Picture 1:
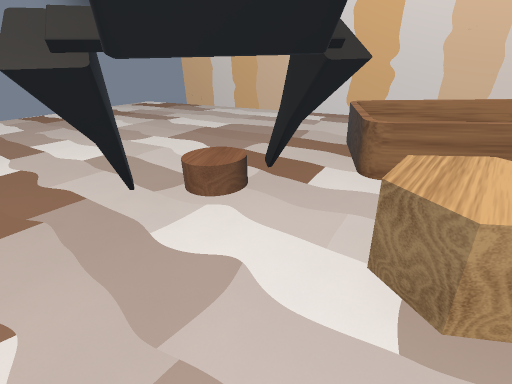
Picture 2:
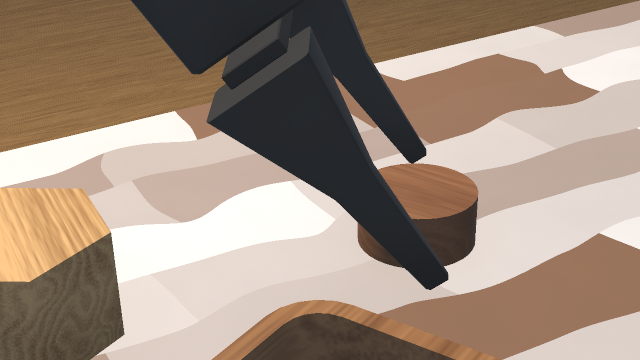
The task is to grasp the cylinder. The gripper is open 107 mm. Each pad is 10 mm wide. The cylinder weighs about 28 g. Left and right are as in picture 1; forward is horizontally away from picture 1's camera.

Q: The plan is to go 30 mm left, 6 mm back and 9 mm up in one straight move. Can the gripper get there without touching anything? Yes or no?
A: No
